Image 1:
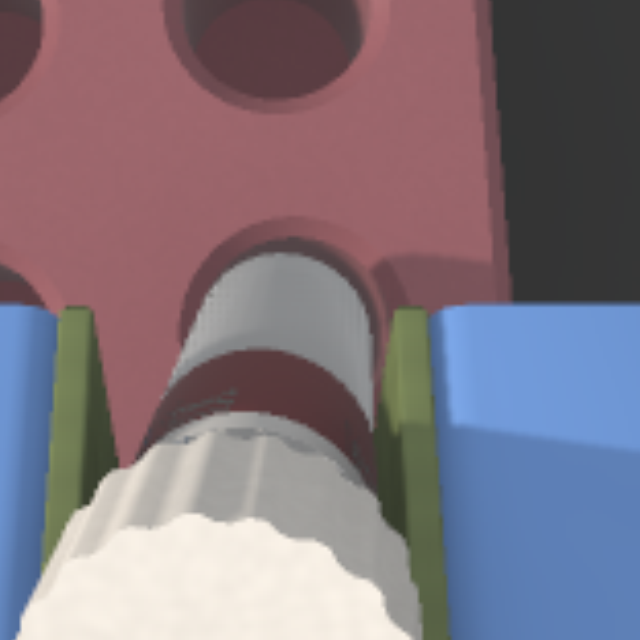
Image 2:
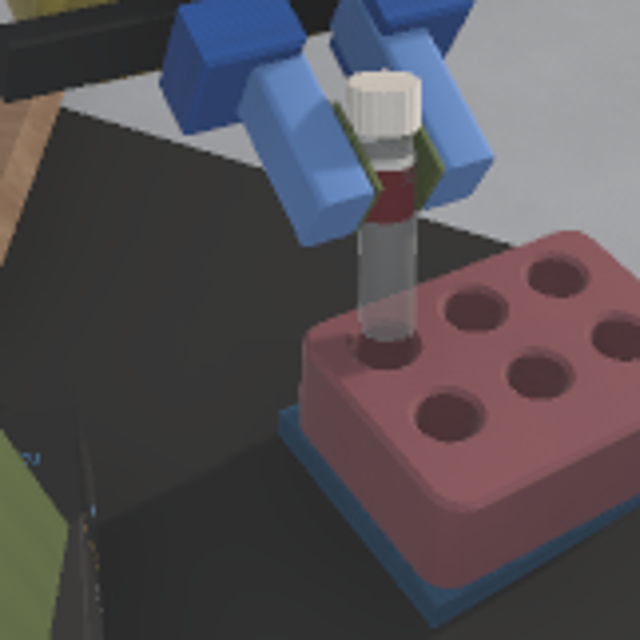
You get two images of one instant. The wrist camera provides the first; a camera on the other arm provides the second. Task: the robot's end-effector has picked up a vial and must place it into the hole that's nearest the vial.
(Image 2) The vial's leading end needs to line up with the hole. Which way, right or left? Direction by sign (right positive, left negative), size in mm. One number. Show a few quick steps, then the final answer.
Tip at (388, 329), hole at (384, 343)
Gap along the axis ≈ 3.5 mm
Pushed straight in, it lands at (387, 341)
Its miss has a component of 2.7 px right
Scale that way ≈ 4.44 px/mm
Offset = 2.7 / 4.44 = 0.6 mm
So: -0.6
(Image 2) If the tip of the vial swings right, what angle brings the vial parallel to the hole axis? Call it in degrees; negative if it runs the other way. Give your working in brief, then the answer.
Tip at (388, 329)
50 mm back along its center line: (384, 117)
If it were straight, that would be at (405, 149)
The difference has a component of 25.0 px left
At about 4.89 px/mm, that's 25.0 / 4.89 = 5.1 mm
Its back end leans asin(5.1 / 50) = 6° that way, so its tip points right
So: -6
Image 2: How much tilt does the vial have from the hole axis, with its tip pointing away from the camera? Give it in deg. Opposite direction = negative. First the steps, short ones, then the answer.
If it were straight, the vial would be seen about 47° from end-on
It's seen about 63° from end-on
Its back end leans 63 - 47 = 16° away from the camera, so its tip points toward the camera
So: -16
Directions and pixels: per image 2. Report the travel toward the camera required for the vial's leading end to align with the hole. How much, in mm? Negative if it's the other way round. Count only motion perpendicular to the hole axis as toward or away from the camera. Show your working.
Tip at (388, 329), hole at (384, 343)
Gap along the axis ≈ 3.5 mm
Pushed straight in, it lands at (387, 341)
Its miss has a component of 2.9 px away from the camera
Scale that way ≈ 3.06 px/mm
Offset = 2.9 / 3.06 = 0.9 mm
So: 0.9
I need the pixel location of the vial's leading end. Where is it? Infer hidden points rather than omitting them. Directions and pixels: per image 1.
(283, 335)
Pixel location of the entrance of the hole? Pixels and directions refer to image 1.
(295, 331)
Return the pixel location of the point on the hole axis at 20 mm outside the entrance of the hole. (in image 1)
(306, 315)
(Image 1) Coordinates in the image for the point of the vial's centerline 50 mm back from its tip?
(229, 627)
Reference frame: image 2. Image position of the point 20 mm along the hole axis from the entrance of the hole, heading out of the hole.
(390, 277)
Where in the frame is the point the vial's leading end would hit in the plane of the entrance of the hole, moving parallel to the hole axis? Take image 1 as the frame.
(281, 337)
